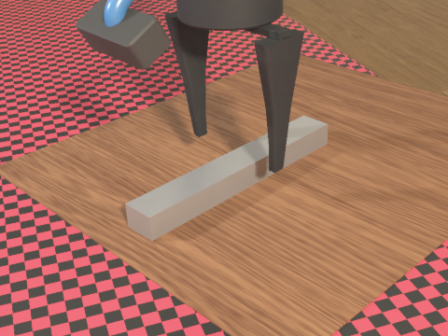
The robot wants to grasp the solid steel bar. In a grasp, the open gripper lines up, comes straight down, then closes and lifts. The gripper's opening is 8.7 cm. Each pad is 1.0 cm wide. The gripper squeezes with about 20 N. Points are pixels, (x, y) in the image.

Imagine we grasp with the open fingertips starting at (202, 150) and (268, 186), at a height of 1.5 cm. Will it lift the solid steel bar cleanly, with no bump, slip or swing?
Yes.
